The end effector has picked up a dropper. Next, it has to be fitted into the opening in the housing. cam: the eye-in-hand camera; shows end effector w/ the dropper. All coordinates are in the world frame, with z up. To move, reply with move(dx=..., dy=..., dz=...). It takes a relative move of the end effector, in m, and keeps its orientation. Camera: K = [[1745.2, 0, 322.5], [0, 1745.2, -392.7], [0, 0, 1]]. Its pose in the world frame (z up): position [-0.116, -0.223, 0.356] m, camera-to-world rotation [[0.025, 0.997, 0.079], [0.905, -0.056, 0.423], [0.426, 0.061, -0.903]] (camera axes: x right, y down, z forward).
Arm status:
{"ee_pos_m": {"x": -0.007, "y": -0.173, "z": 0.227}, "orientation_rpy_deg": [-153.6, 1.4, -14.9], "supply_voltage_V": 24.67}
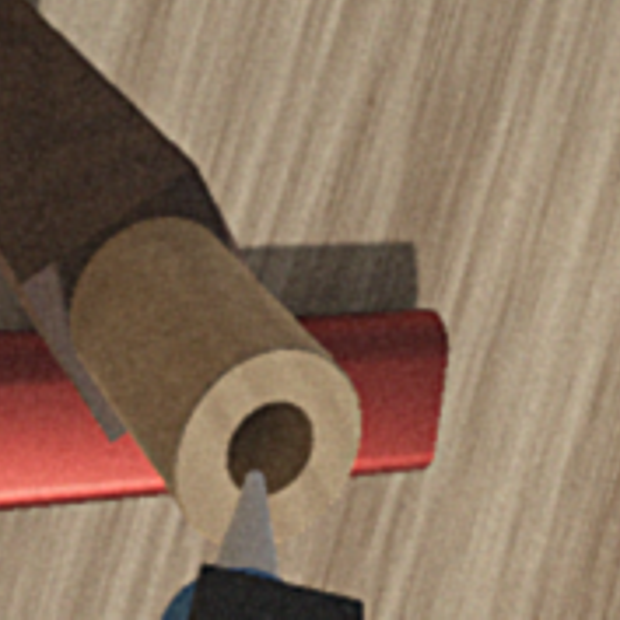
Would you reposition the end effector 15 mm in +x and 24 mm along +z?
move(dx=0.015, dy=0.000, dz=0.024)
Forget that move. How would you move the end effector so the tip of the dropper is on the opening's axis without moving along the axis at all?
move(dx=0.002, dy=0.005, dz=0.000)
